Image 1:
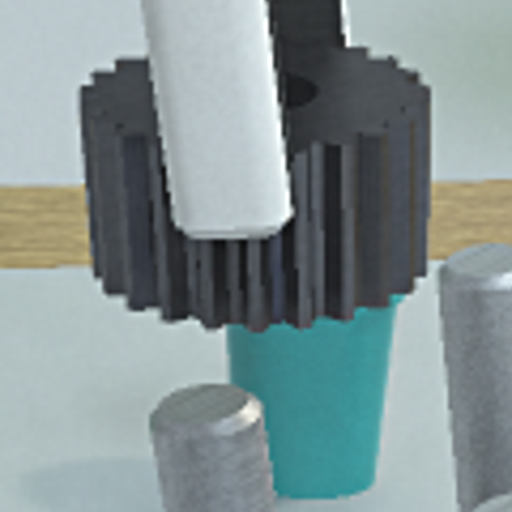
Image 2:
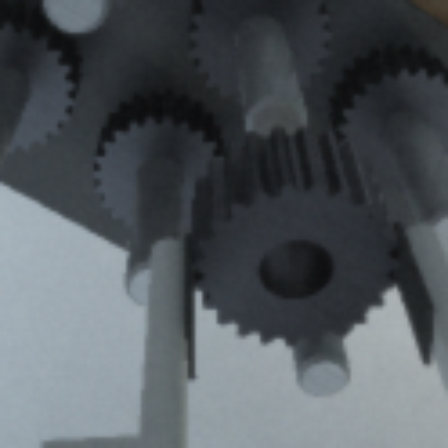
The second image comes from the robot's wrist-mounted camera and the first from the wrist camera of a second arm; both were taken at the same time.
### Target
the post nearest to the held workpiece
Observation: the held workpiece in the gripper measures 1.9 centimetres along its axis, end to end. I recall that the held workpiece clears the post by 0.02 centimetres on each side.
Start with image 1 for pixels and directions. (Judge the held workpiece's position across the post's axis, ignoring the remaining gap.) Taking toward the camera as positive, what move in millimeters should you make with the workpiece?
-2.1 mm
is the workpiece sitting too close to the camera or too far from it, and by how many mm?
too close to the camera, 2.1 mm
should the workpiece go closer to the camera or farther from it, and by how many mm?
farther from the camera, 2.1 mm
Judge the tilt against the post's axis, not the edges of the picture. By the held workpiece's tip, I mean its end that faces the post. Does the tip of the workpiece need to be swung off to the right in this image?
Yes.
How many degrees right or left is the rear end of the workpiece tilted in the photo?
5.1° right.
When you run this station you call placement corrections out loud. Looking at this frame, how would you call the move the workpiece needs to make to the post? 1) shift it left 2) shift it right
1
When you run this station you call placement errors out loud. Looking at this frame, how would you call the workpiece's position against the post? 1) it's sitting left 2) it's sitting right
2
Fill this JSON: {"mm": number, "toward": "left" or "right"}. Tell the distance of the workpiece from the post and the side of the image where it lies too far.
{"mm": 8.7, "toward": "right"}
